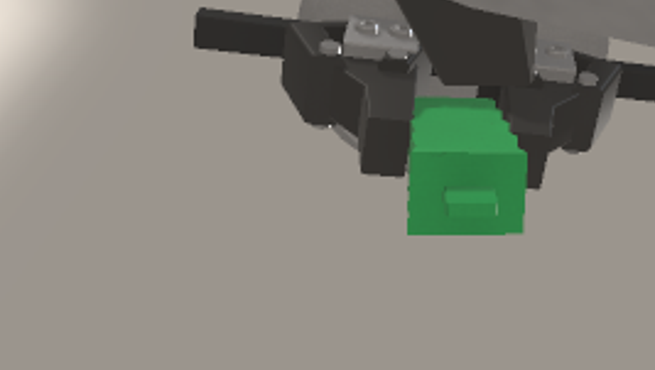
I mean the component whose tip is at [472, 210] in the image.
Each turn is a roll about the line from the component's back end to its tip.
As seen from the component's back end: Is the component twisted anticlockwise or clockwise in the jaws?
clockwise
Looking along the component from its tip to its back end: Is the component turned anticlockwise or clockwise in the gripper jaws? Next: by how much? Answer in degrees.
5° anticlockwise
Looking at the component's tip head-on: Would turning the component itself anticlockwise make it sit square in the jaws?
no
